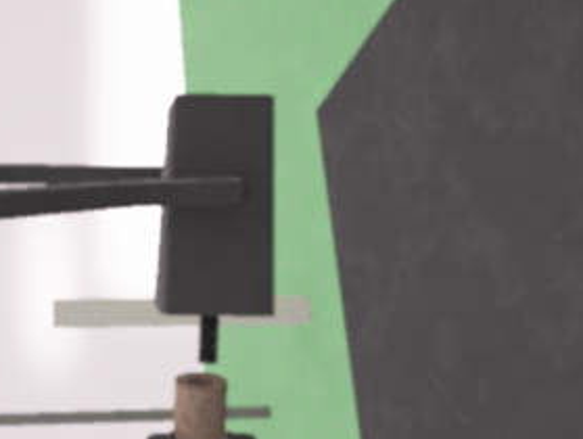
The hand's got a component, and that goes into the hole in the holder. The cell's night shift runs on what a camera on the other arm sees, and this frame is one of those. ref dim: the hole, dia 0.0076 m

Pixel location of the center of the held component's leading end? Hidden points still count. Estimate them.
(207, 362)
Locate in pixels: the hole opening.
(200, 380)
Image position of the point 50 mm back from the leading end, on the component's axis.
(214, 179)
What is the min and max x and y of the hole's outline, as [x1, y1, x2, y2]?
[186, 375, 214, 385]
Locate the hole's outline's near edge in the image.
(200, 385)
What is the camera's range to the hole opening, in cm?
17.5 cm
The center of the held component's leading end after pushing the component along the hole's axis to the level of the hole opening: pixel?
(207, 376)
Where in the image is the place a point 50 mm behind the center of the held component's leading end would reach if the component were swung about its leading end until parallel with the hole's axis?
(213, 178)
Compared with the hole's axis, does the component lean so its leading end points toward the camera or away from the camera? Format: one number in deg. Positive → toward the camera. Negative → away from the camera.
7
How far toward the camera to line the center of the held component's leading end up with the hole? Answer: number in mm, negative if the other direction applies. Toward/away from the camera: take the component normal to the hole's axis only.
4
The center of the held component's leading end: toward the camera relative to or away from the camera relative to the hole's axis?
away
